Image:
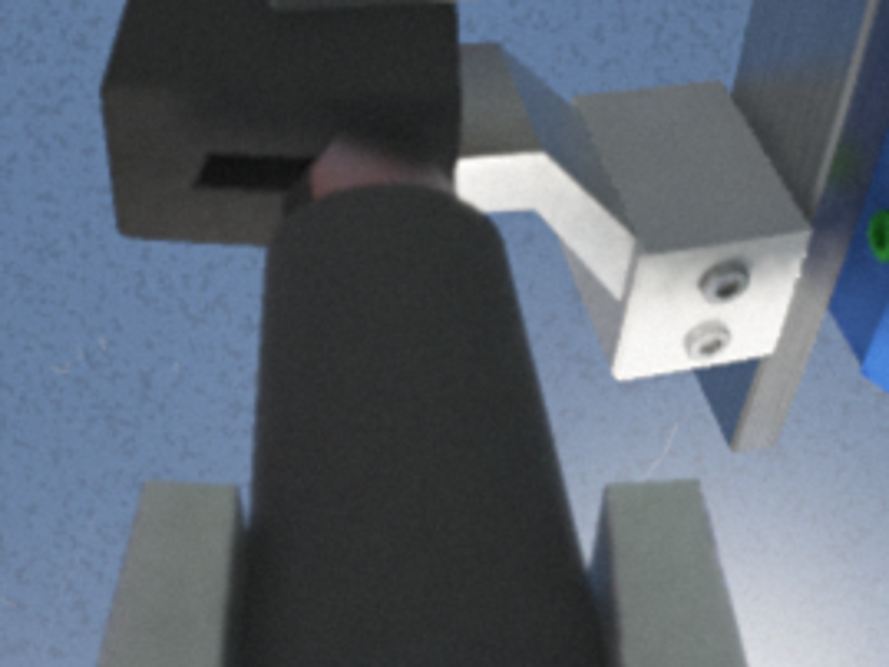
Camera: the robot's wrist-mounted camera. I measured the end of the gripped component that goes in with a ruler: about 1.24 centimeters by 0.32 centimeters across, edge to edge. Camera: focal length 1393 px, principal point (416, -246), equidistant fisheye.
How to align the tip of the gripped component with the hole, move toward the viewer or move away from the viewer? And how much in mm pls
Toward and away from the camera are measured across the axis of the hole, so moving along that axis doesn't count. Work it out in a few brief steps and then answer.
Tip at (375, 145), hole at (280, 175)
Gap along the axis ≈ 1.0 mm
Pushed straight in, it lands at (376, 136)
Its miss has a component of 47.3 px toward the viewer
Scale that way ≈ 10.53 px/mm
Offset = 47.3 / 10.53 = 4.5 mm
Final answer: away, 4.5 mm

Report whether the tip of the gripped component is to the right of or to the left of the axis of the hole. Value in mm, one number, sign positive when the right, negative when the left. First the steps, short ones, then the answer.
Tip at (375, 145), hole at (280, 175)
Gap along the axis ≈ 1.0 mm
Pushed straight in, it lands at (376, 136)
Its miss has a component of 92.2 px to the right
Scale that way ≈ 14.27 px/mm
Offset = 92.2 / 14.27 = 6.5 mm
Final answer: 6.5

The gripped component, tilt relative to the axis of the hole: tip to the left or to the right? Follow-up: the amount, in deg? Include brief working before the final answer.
Tip at (375, 145)
30 mm back along its center line: (409, 512)
If it were straight, that would be at (364, 506)
The difference has a component of 46.3 px to the right
At about 18.97 px/mm, that's 46.3 / 18.97 = 2.4 mm
Its back end leans asin(2.4 / 30) = 5° that way, so its tip points to the left
Final answer: left, 5°

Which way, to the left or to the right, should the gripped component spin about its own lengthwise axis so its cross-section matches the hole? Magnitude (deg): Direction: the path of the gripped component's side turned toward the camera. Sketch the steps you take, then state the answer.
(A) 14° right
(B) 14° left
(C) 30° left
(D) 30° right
Across its tip, its midline runs from (330, 138) to (420, 152)
Matched to the hole, that would run from (329, 146) to (422, 144)
So it's rolled about 14° to the right
Final answer: B

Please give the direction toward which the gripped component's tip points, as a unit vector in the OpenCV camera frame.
[-0.08, -0.44, 0.89]

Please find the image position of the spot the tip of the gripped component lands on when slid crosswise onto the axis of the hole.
(279, 185)
